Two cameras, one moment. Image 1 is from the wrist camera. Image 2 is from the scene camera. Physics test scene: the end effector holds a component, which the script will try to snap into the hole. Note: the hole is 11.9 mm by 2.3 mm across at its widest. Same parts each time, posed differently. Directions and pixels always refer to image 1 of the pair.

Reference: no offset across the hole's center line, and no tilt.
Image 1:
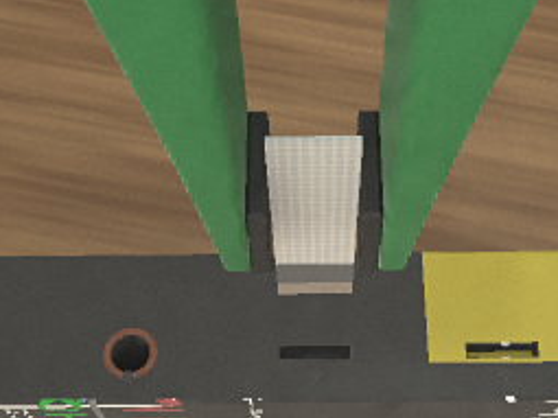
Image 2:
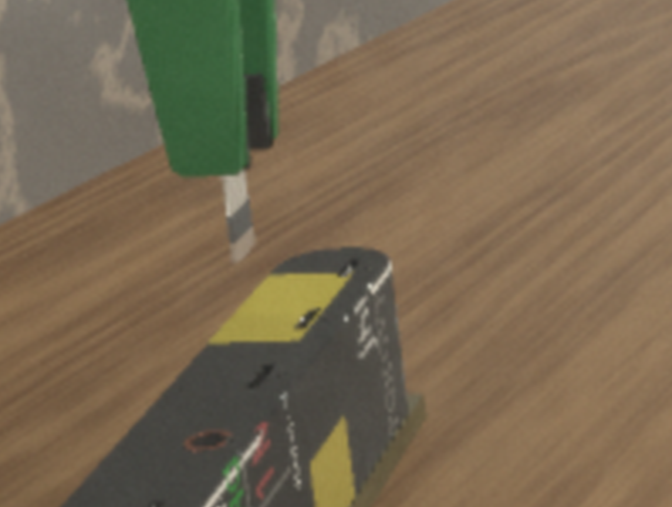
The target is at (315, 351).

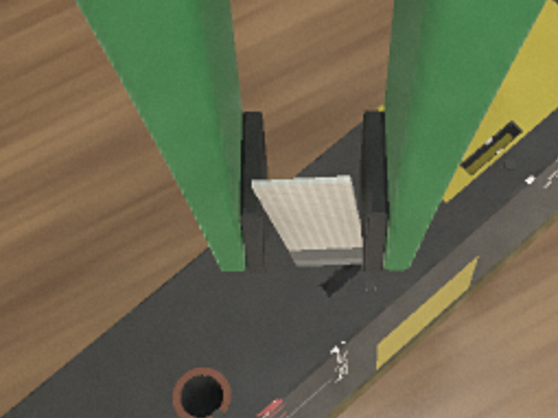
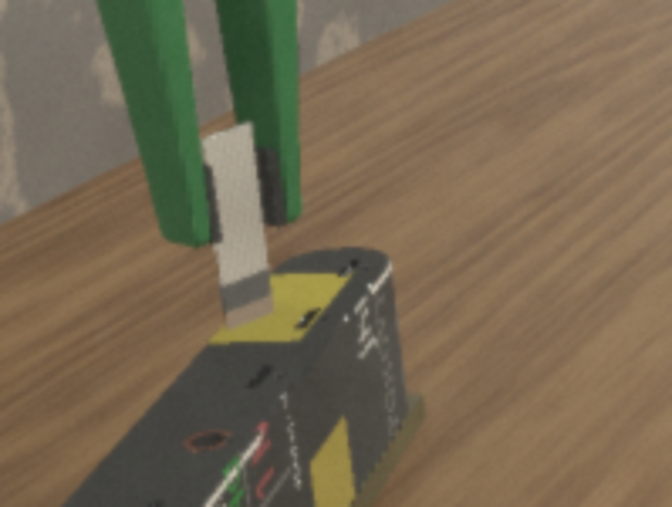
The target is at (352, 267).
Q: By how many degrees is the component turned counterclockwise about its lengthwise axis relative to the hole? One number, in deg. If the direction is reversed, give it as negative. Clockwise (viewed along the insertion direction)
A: -41

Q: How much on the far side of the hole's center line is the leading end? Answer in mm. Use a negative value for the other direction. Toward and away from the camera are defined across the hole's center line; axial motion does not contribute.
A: -3.7

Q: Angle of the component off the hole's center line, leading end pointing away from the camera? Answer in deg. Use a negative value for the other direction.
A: 7
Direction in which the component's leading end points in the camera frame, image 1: [0.12, 0.24, 0.96]
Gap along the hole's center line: 14.2 mm

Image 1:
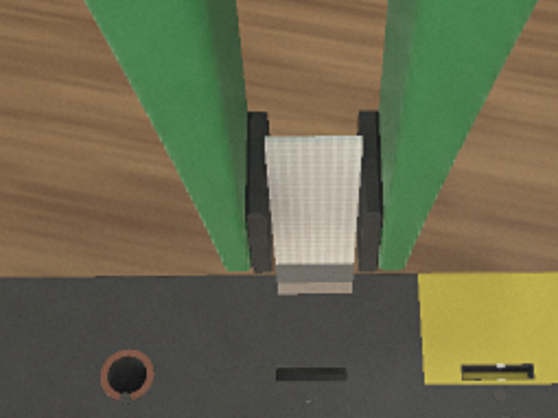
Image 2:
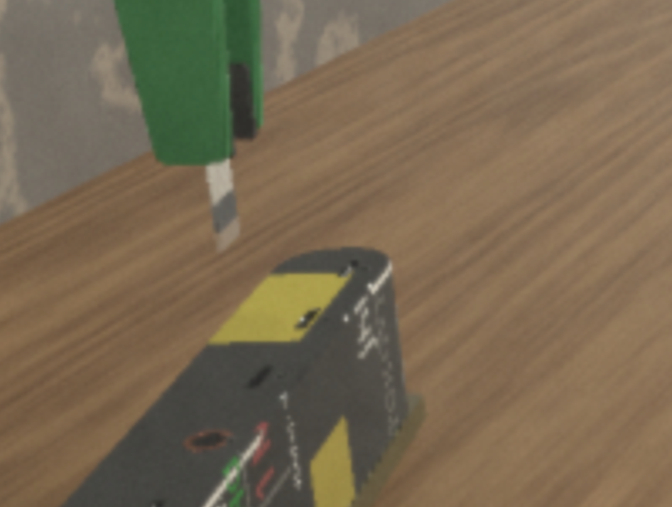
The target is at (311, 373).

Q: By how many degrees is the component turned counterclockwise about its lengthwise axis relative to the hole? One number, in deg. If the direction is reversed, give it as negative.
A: 0

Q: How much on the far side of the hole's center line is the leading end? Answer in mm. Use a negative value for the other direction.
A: 3.1

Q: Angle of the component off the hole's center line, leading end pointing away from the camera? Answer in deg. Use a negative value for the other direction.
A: 0
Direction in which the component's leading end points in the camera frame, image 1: [0.02, 0.45, 0.89]
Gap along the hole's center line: 29.2 mm

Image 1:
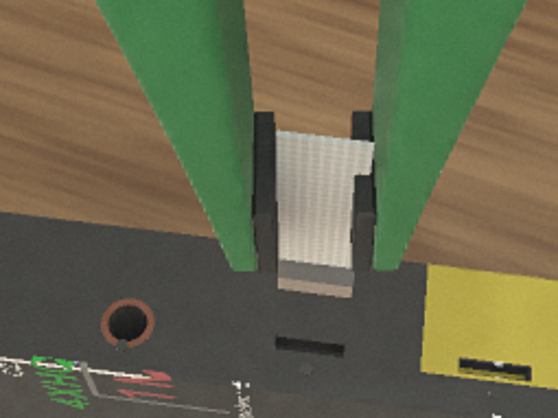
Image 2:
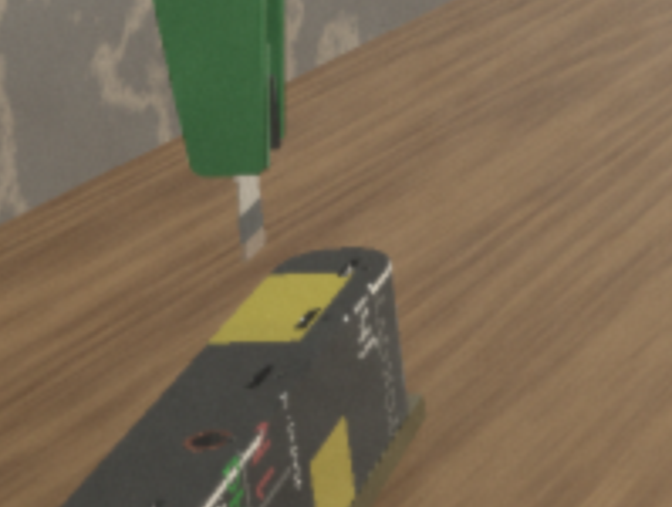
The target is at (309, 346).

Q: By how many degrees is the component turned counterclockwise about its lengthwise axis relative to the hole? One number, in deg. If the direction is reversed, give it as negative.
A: -1

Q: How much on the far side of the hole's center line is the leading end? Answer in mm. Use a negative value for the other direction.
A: -2.1

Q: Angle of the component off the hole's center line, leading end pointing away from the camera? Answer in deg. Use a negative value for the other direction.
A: 2
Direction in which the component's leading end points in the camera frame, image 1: [-0.01, 0.45, 0.89]
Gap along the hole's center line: 27.1 mm

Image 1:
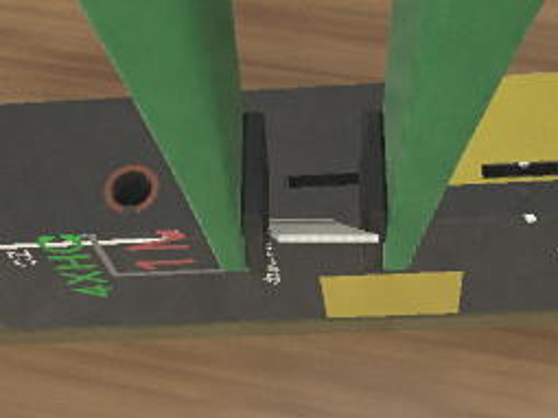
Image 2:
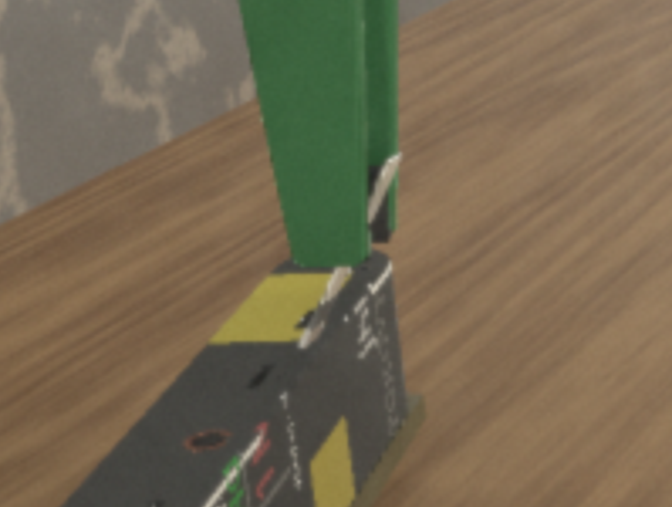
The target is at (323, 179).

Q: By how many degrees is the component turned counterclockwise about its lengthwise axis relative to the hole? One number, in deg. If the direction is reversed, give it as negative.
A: 0

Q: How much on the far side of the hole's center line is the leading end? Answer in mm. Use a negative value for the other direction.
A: -11.7

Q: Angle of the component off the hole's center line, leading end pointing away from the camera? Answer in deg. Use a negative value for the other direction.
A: 30
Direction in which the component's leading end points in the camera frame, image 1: [-0.09, -0.03, 1.00]
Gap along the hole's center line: 8.9 mm
